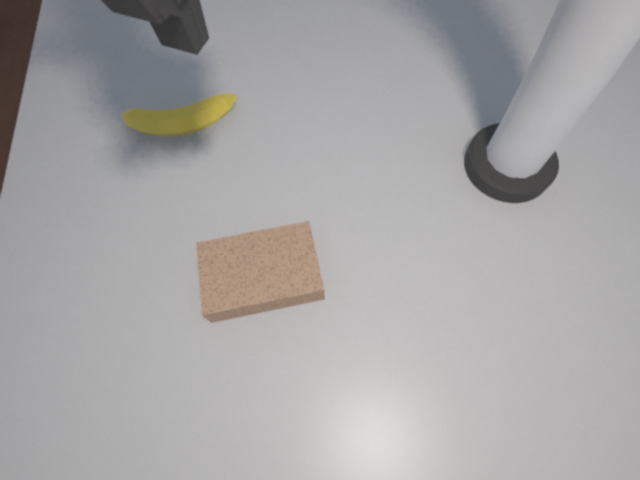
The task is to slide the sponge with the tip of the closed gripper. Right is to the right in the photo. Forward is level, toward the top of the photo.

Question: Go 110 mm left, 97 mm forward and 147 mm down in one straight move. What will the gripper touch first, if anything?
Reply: Nothing
